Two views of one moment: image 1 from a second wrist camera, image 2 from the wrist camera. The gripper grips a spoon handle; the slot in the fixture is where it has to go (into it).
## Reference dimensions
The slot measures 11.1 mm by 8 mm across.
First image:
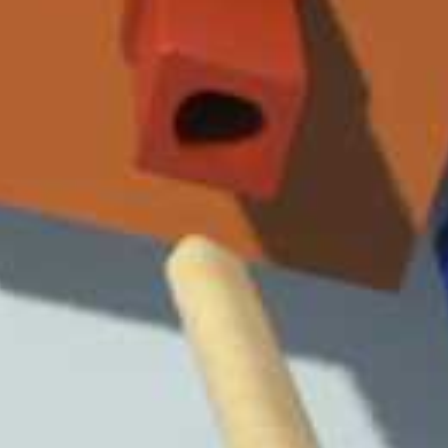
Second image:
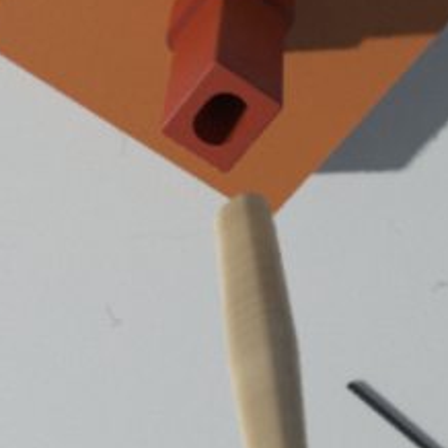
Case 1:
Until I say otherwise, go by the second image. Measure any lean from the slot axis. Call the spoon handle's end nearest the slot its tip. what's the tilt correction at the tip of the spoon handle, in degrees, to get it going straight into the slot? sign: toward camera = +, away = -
+8°

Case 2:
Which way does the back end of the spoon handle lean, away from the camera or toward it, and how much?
Toward the camera, 8 degrees.

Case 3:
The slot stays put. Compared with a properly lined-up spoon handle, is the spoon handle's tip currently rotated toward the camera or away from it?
The tip is rotated 8° away from the camera.

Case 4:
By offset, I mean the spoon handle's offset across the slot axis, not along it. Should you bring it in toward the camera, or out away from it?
In toward the camera

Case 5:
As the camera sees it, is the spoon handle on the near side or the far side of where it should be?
the far side

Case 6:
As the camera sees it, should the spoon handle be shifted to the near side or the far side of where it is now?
the near side

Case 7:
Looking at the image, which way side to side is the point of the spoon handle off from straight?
Left

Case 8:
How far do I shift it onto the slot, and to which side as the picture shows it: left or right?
5 mm to the left

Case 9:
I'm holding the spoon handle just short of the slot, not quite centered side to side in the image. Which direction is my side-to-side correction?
Leftward.

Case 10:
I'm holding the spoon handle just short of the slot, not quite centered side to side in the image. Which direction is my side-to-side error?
Rightward.

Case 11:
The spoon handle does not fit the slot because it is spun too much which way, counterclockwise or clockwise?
clockwise
